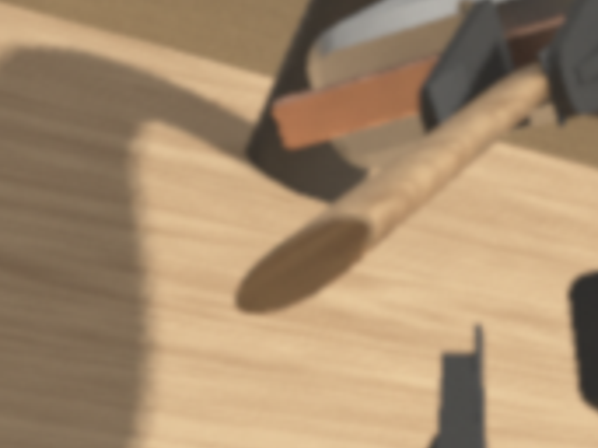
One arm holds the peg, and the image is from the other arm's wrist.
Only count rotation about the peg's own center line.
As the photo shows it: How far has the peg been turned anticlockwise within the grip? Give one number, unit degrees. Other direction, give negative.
16

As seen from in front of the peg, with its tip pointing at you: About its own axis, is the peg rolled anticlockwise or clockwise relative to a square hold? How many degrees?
Anticlockwise, 16 degrees

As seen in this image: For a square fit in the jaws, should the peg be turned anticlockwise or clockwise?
Clockwise

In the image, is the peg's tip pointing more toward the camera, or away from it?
Toward
